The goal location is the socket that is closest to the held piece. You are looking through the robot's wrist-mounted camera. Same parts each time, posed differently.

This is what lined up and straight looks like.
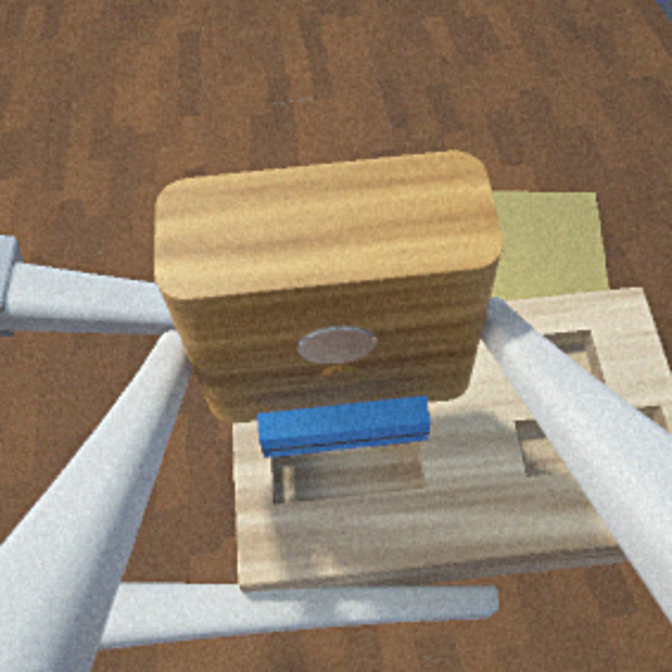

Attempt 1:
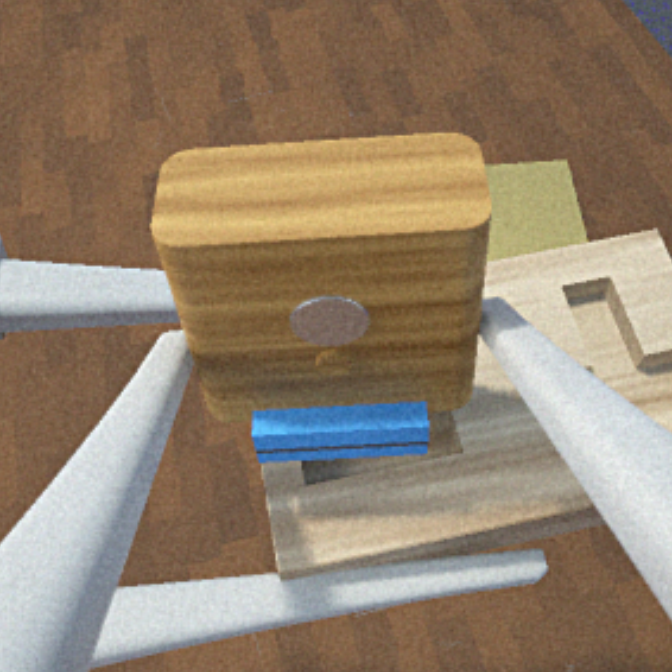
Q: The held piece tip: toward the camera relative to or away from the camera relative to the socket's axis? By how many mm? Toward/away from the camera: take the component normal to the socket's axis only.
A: toward, 4.1 mm

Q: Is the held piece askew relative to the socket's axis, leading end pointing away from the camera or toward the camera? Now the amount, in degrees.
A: toward, 10.2 degrees

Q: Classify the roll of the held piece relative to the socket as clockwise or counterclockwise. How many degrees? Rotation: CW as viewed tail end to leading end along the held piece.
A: clockwise, 9.5 degrees

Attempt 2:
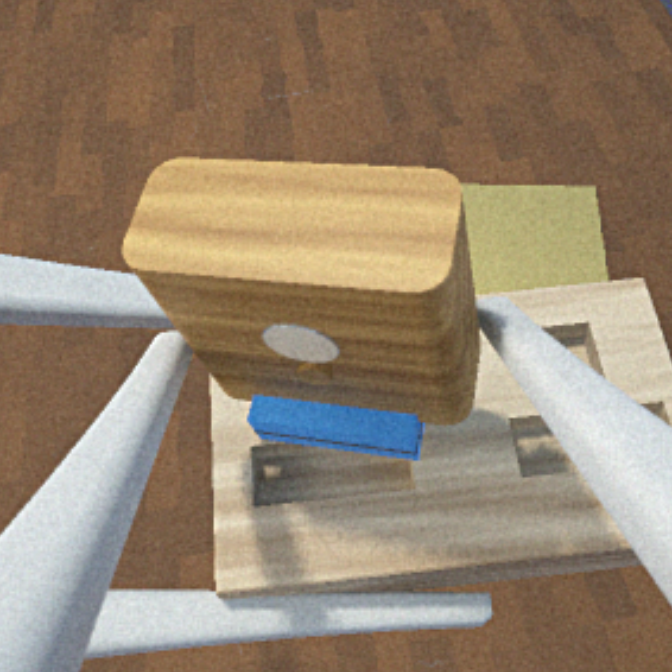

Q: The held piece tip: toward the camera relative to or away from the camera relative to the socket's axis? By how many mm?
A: away, 2.0 mm

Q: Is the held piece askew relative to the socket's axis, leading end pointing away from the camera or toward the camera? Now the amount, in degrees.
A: toward, 2.0 degrees

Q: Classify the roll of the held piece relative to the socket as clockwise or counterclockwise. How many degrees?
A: clockwise, 17.6 degrees

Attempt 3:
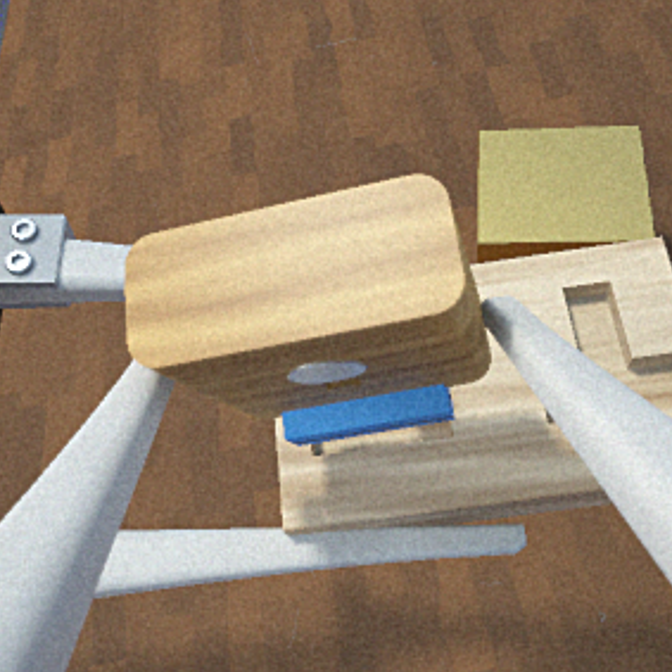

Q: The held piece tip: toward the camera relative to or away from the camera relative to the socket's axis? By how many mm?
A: toward, 6.1 mm

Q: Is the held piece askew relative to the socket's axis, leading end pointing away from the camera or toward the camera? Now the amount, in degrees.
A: away, 5.5 degrees

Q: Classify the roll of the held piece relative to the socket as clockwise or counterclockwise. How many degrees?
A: 0.0 degrees

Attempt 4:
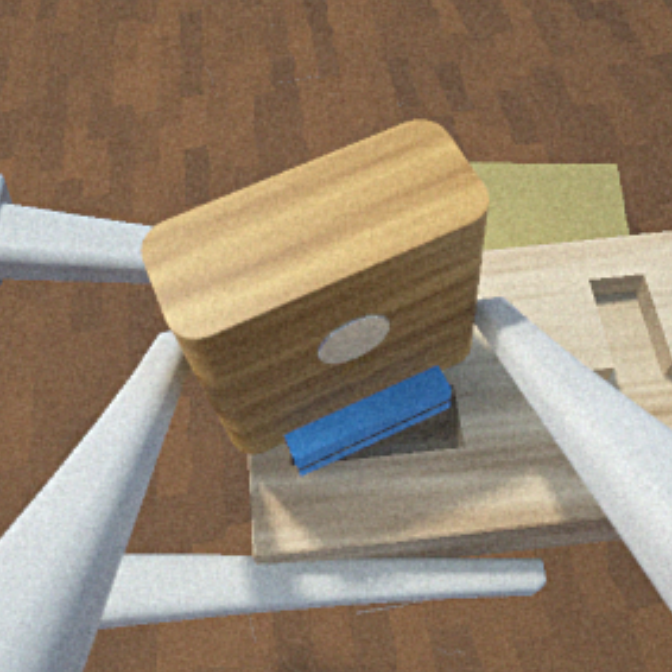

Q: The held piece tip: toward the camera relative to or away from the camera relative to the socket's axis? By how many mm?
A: toward, 0.1 mm

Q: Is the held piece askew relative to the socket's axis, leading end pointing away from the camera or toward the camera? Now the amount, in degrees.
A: 0.0 degrees

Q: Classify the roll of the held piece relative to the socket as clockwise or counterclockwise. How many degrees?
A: counterclockwise, 18.4 degrees

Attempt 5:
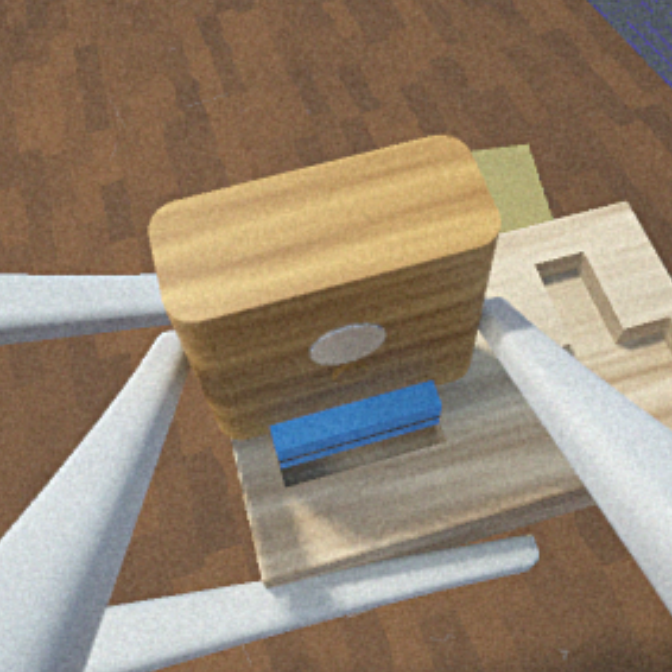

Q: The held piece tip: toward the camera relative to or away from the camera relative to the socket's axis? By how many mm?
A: toward, 0.1 mm

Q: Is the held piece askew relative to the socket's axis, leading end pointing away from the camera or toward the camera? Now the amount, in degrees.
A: away, 0.4 degrees

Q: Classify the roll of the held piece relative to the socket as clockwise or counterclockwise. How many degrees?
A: 0.0 degrees
